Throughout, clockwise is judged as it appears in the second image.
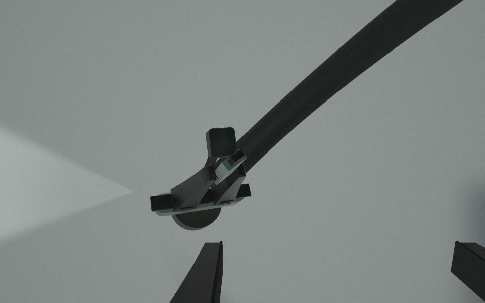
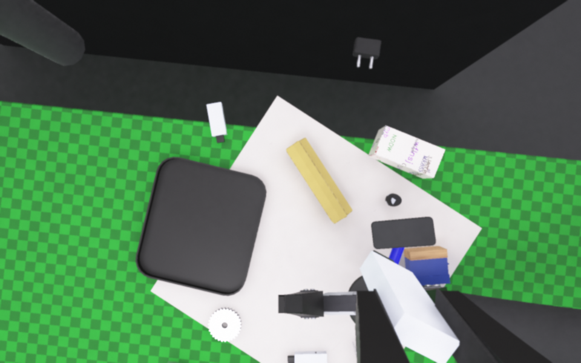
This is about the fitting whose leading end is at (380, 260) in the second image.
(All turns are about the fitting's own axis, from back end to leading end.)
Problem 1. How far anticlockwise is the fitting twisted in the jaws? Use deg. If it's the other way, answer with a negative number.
-29

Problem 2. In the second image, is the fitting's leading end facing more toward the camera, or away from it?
away
